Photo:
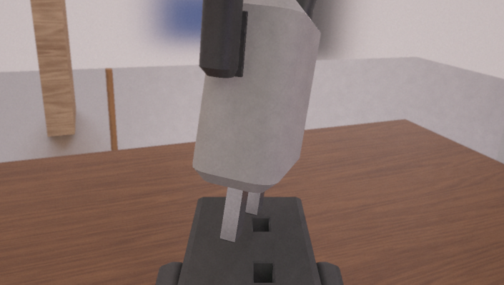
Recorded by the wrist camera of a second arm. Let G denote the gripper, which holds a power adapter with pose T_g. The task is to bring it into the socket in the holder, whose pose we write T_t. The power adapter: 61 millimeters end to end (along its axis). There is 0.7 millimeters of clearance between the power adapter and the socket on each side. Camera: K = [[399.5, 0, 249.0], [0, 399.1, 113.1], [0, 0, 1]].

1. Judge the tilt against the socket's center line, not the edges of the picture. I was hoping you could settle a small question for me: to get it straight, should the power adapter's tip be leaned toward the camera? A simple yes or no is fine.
No

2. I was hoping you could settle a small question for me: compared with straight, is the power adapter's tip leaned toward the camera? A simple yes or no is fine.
Yes

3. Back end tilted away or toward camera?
away

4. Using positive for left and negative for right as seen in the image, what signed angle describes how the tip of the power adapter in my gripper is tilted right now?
9°

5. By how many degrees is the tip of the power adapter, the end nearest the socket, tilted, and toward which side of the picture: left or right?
9° to the left

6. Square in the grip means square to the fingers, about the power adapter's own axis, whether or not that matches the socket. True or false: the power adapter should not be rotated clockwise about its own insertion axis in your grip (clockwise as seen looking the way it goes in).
False

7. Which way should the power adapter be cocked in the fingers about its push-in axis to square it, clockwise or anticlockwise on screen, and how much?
clockwise, 7°

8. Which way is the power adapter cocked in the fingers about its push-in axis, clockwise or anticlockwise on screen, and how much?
anticlockwise, 7°

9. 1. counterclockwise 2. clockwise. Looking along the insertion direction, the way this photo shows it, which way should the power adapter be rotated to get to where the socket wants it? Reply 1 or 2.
1

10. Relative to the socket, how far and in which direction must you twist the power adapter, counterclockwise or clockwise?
Twist it 17° counterclockwise.

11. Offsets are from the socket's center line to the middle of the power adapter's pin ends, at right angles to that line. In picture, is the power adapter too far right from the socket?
No
